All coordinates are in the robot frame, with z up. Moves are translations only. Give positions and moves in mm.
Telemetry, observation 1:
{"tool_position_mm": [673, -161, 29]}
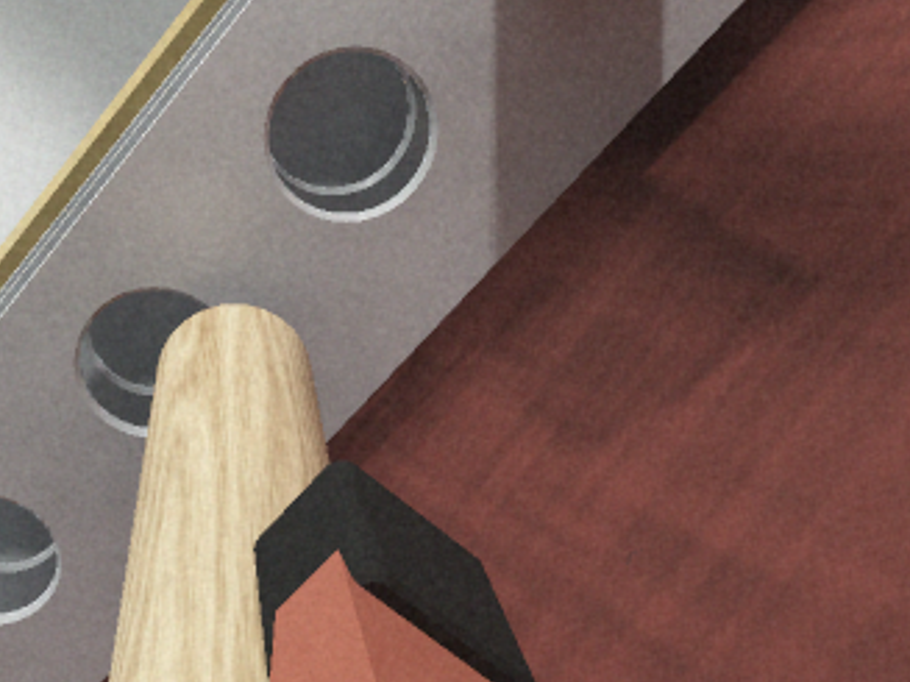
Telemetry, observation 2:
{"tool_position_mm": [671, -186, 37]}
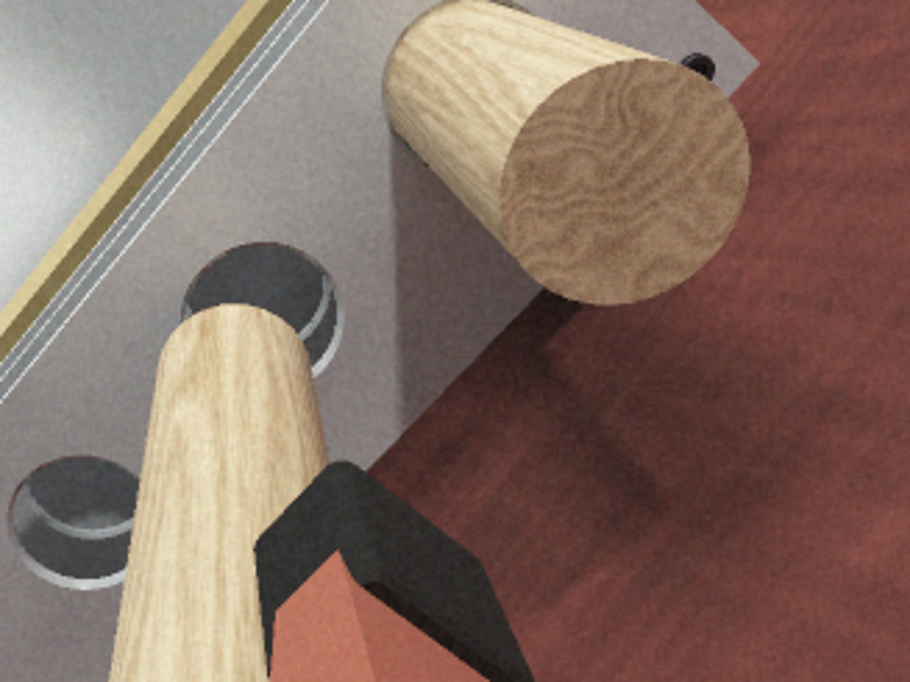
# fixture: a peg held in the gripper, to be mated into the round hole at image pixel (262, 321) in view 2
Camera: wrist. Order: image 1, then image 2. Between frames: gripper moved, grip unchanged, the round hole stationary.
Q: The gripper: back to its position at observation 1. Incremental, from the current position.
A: [2, 25, -8]
